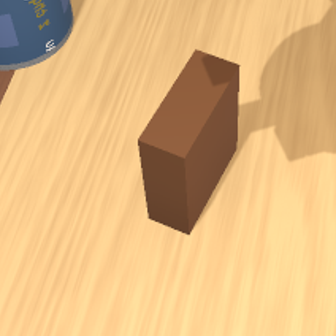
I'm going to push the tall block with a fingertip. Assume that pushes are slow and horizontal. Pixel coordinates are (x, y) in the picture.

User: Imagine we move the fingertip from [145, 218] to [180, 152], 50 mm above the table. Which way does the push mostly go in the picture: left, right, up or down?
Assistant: up

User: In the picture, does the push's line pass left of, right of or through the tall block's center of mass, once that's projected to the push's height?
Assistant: Through it

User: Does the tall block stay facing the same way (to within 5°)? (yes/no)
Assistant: yes
